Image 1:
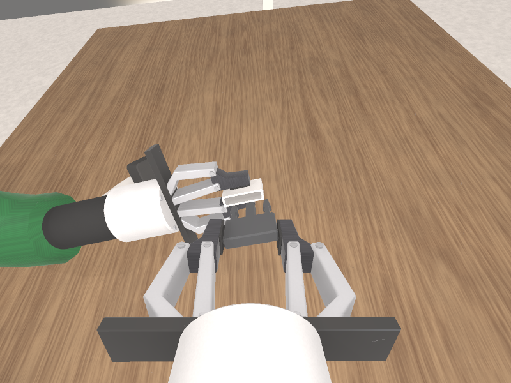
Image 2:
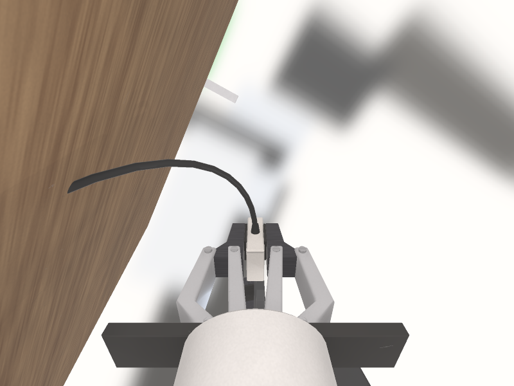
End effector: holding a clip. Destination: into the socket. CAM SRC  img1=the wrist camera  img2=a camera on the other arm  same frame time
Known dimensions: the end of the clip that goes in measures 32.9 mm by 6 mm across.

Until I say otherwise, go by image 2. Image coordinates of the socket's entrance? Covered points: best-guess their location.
(255, 260)

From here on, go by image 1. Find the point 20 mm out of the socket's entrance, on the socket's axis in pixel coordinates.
(242, 209)

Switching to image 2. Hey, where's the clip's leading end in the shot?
(259, 274)

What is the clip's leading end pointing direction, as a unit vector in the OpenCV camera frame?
[0.00, -0.90, -0.44]

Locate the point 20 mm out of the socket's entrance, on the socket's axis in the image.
(255, 281)

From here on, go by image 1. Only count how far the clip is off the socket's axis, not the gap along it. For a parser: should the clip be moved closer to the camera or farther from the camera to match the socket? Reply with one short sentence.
It should be moved farther from the camera.

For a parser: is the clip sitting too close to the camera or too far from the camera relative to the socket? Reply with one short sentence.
It is too close to the camera.

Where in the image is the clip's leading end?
(250, 205)

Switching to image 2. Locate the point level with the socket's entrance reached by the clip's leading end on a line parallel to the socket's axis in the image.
(260, 252)

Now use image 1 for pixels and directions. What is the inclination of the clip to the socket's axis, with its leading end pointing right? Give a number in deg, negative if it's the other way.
0

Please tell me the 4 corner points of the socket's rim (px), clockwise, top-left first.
(223, 198), (260, 191), (262, 198), (225, 205)

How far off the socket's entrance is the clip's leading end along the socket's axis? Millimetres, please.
21.7 mm

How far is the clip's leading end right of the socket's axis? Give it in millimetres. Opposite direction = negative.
7.0

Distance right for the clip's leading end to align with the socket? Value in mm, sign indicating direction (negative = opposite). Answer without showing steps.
-7.0

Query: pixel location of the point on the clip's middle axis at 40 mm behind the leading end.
(250, 235)

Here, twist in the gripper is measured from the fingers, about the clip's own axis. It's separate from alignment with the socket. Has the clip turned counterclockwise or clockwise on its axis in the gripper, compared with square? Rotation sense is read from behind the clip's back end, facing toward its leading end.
counterclockwise

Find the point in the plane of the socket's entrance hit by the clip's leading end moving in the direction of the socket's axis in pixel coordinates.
(250, 193)

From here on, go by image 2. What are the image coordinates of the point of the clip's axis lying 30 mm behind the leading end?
(259, 301)

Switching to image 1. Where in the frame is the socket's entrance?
(242, 198)

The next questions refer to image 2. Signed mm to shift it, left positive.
3.5 mm

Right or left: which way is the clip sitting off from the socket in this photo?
right
